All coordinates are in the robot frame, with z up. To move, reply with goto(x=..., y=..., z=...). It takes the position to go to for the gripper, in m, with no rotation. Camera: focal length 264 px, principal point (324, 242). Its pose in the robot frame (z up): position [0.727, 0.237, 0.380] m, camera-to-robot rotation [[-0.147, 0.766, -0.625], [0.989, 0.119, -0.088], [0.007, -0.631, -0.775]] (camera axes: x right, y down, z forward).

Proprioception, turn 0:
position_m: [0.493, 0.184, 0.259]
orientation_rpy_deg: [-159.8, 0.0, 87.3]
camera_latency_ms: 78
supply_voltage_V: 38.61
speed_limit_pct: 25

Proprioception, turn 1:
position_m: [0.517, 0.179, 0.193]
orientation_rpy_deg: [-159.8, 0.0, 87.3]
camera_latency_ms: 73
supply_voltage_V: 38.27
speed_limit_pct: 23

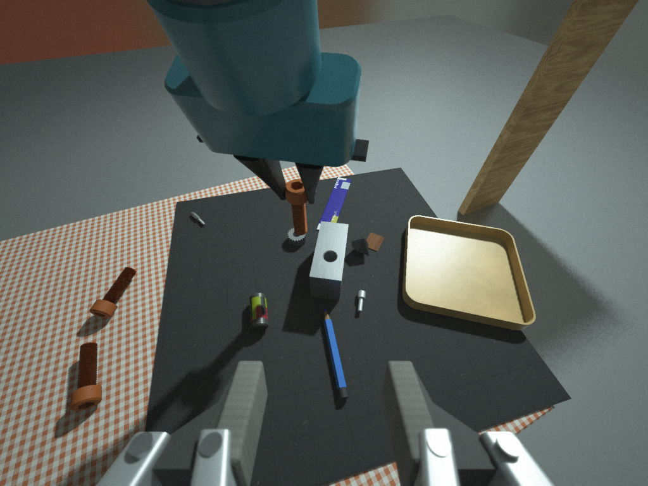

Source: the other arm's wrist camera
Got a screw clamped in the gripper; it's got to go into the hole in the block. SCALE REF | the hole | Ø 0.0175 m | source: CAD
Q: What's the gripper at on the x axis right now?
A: 0.517

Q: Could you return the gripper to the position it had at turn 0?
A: goto(x=0.493, y=0.184, z=0.259)
